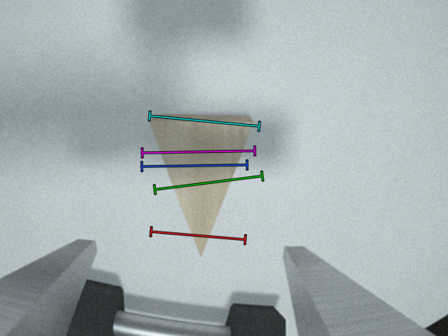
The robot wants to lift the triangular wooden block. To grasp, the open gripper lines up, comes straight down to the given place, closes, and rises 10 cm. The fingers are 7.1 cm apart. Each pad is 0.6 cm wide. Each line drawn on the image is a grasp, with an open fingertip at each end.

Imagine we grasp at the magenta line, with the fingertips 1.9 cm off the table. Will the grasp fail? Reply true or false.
false
